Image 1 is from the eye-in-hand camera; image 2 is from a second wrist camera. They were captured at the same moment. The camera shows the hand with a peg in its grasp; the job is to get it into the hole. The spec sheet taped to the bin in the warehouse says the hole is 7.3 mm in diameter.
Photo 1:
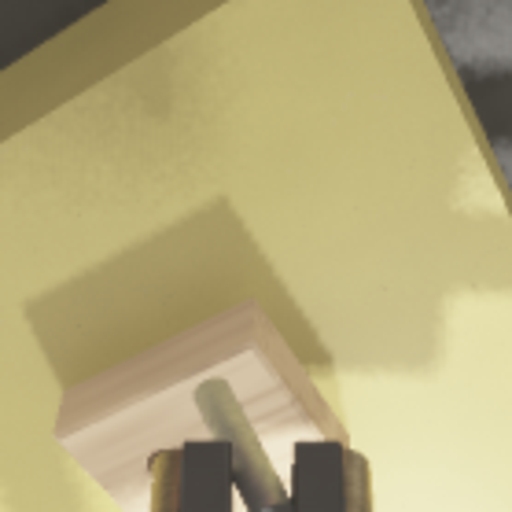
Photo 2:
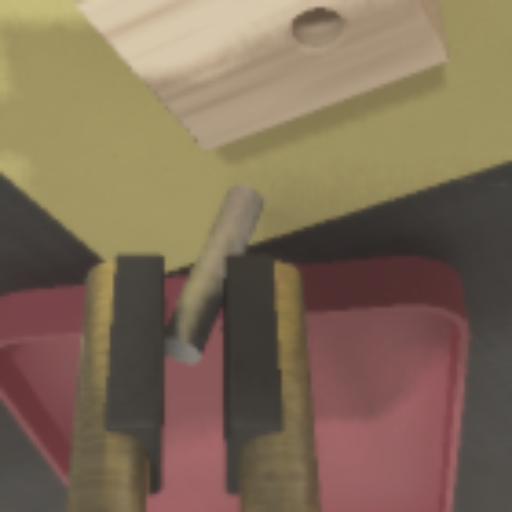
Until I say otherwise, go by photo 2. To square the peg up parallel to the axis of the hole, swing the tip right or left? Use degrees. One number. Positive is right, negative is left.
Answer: -20

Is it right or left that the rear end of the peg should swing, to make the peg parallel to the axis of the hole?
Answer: Right

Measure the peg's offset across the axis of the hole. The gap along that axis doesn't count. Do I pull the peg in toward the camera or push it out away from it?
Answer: Pull it in toward the camera, 23.5 mm.

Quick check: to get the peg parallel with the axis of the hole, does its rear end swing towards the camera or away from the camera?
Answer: Away

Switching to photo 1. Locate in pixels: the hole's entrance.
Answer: [166, 466]

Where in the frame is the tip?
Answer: [212, 393]

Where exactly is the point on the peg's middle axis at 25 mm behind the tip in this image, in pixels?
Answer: [267, 501]

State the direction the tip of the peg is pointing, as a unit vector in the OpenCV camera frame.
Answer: [-0.33, -0.65, 0.69]

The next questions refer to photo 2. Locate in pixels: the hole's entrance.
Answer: [318, 31]

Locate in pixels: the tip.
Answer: [245, 198]

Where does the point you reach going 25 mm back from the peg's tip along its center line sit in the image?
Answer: [188, 330]

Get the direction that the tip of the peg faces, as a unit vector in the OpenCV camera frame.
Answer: [0.35, -0.79, 0.51]

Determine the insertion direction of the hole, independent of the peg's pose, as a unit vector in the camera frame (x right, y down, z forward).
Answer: [0.01, -0.84, 0.54]

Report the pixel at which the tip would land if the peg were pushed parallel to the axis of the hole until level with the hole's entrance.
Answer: [244, 146]

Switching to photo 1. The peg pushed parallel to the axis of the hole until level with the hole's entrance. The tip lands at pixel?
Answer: [214, 353]
